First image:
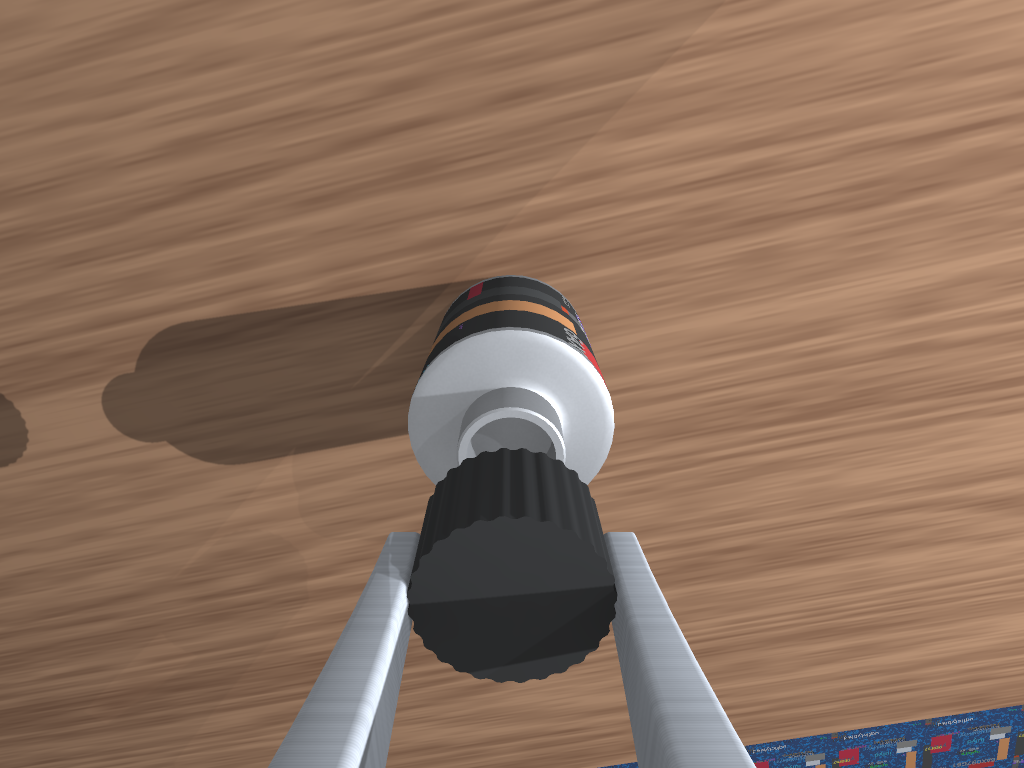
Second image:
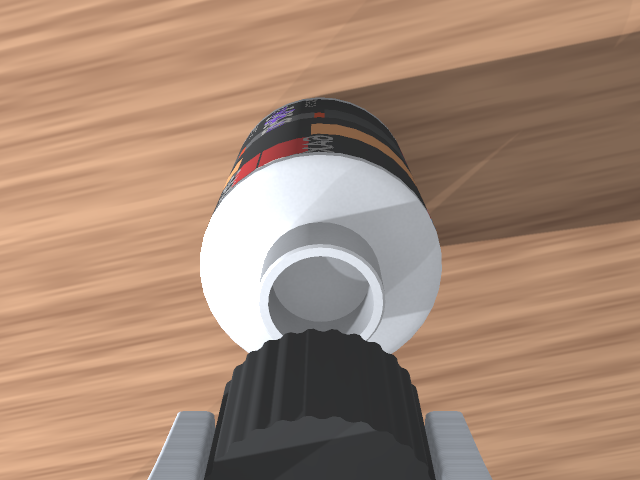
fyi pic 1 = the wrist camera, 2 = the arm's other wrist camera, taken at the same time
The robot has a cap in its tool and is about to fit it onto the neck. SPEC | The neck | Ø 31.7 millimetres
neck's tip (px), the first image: (511,458)
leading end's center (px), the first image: (511,524)
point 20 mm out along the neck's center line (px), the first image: (510,497)
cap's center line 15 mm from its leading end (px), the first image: (511,568)
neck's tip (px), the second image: (321,304)
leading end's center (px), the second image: (320,414)
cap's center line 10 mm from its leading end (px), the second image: (320,449)
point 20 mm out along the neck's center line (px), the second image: (321,347)
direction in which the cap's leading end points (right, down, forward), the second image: [0.01, -0.40, 0.92]
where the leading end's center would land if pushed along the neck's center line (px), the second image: (320,320)
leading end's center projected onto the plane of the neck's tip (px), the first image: (511,444)

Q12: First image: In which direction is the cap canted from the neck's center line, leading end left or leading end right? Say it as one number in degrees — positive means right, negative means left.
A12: 0

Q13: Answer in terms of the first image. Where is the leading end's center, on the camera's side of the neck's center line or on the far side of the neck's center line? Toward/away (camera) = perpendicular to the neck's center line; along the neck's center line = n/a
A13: camera's side

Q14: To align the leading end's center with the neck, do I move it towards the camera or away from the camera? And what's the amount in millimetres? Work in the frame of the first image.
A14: 4 mm away

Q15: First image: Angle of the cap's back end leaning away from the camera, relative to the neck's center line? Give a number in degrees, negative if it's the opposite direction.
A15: -1

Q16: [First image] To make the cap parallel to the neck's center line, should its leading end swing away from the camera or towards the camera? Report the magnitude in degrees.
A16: 1° towards

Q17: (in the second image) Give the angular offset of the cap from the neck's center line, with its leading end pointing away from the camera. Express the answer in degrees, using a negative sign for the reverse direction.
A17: -1

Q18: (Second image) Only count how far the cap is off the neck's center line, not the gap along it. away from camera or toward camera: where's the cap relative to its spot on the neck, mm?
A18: away from camera, 4 mm
